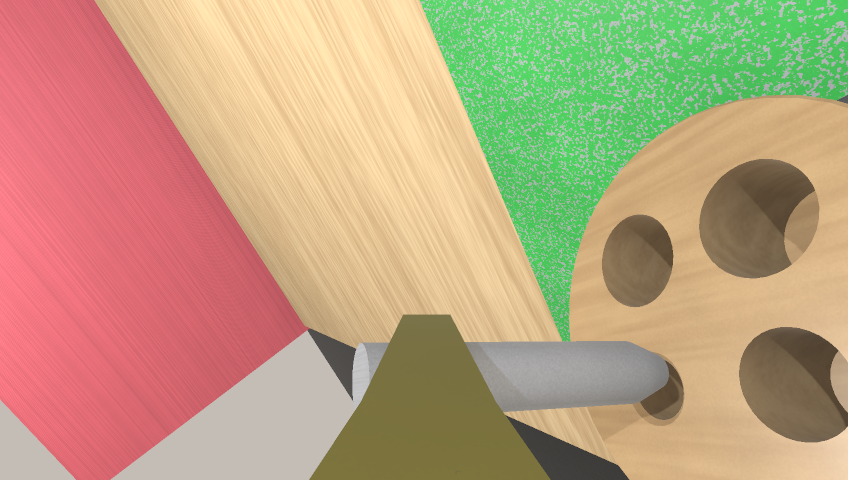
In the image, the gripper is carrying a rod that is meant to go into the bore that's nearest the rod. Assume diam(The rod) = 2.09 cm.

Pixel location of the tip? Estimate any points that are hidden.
[655, 370]

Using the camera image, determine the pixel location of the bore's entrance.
[654, 388]

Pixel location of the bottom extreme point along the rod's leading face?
[657, 388]

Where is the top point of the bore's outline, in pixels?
[650, 357]

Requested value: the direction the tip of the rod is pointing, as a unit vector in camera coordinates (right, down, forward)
[0.94, 0.07, 0.34]

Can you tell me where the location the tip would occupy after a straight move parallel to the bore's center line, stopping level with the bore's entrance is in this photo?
[659, 370]

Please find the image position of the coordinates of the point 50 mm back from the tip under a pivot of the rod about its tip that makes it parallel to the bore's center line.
[534, 368]

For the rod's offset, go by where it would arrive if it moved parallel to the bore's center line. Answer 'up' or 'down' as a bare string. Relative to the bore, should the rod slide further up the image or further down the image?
down

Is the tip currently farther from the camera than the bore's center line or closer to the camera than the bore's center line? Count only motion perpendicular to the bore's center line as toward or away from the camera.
closer

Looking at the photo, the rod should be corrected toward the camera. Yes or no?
No

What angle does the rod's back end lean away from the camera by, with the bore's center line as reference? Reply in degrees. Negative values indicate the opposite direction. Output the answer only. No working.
1

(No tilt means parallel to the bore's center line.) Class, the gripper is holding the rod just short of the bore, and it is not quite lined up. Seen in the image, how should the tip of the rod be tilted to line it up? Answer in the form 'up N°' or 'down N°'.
down 2°

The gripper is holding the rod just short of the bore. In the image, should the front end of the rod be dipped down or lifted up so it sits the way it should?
down
